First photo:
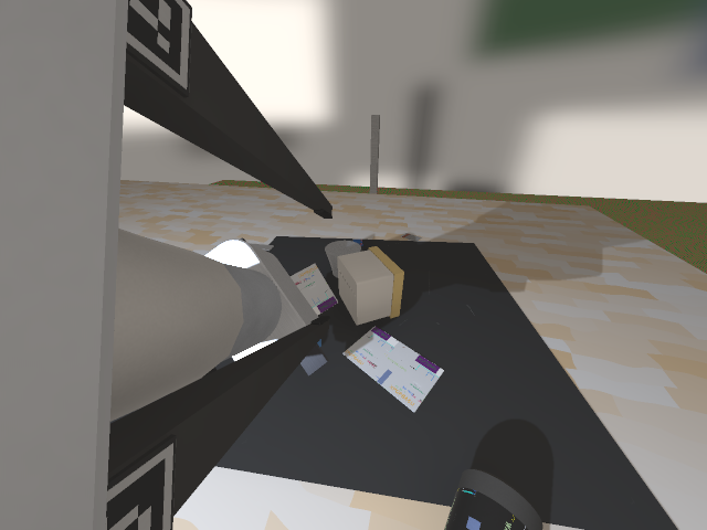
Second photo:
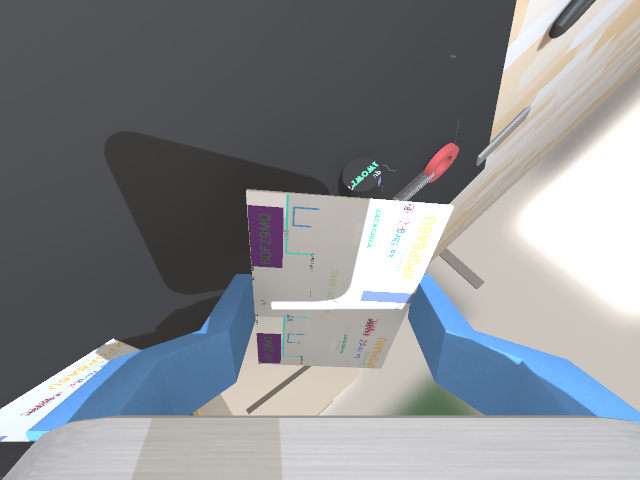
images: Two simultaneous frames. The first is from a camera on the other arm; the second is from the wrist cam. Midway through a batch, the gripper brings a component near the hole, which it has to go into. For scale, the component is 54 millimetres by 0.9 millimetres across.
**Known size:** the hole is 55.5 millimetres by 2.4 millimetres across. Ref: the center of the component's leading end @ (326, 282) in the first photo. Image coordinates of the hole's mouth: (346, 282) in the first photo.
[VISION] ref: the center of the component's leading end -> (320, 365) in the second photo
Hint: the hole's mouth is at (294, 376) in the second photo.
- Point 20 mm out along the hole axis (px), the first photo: (330, 286)
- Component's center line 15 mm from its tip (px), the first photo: (315, 289)
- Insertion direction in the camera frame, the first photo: [0.94, -0.20, 0.29]
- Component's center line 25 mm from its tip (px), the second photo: (326, 333)
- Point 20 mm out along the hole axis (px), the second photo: (308, 358)
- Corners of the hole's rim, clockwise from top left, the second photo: (245, 409), (330, 346), (332, 349), (248, 414)
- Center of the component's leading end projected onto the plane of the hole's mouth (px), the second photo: (302, 386)
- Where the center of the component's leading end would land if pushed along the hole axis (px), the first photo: (346, 278)
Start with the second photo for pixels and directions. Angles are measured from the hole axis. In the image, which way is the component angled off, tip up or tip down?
Tip down
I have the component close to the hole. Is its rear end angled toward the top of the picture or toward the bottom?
Top
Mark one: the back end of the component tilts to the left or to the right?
left
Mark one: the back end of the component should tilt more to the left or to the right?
right
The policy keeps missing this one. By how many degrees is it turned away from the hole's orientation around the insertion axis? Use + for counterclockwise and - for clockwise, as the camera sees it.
-43°
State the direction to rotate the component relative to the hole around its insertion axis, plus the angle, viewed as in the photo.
counterclockwise, 43°
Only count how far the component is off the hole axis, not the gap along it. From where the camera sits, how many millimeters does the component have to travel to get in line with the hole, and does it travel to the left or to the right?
4.2 mm, to the left
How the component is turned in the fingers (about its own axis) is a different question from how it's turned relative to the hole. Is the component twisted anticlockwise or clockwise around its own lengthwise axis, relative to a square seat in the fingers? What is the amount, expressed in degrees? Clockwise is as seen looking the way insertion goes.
0°
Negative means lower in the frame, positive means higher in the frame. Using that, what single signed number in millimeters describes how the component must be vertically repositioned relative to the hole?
+4.4 mm
